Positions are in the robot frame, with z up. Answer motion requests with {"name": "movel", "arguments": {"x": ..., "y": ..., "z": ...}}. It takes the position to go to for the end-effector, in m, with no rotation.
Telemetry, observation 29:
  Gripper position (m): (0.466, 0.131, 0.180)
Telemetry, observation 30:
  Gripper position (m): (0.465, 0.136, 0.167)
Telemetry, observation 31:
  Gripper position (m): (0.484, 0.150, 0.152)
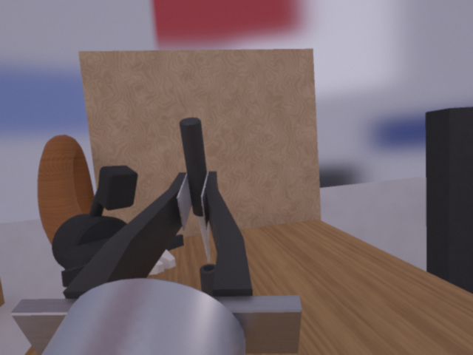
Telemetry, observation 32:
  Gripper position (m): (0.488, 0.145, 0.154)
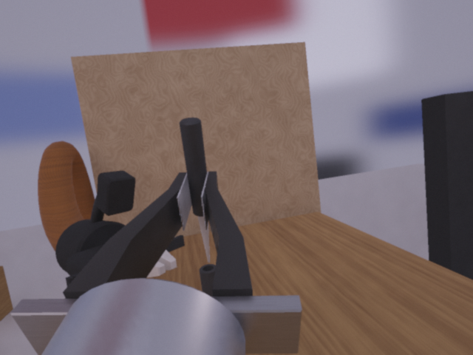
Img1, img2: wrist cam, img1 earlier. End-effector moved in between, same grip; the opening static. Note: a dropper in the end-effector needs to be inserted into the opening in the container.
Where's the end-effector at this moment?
(0.488, 0.145, 0.154)
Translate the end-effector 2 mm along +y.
{"name": "movel", "arguments": {"x": 0.488, "y": 0.147, "z": 0.154}}
